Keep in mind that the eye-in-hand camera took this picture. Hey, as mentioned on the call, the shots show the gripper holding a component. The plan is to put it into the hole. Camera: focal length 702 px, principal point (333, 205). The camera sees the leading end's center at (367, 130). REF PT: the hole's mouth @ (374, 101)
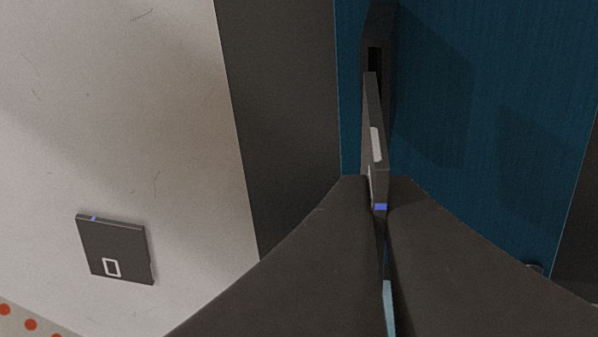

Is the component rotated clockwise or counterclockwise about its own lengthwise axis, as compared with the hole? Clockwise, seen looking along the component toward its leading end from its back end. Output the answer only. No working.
Clockwise
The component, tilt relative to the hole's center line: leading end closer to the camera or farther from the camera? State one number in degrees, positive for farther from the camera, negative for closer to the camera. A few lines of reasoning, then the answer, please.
Leading end at (367, 130)
30 mm back along its center line: (378, 229)
If it were straight, that would be at (340, 252)
The difference has a component of 26.0 px closer to the camera
At about 4.27 px/mm, that's 26.0 / 4.27 = 6.1 mm
Its back end leans asin(6.1 / 30) = 12° that way, so its leading end points farther from the camera
So: 12
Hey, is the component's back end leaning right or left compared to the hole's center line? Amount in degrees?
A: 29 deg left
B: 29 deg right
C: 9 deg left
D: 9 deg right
D
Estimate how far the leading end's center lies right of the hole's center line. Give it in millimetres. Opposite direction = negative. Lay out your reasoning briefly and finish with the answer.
Leading end at (367, 130), hole at (374, 101)
Gap along the axis ≈ 9.2 mm
Pushed straight in, it lands at (374, 100)
Its miss has a component of 0.9 px left
Scale that way ≈ 5.15 px/mm
Offset = 0.9 / 5.15 = 0.2 mm
So: -0.2
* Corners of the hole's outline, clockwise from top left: (368, 46), (381, 47), (380, 149), (368, 148)
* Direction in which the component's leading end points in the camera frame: [-0.01, -0.58, 0.81]
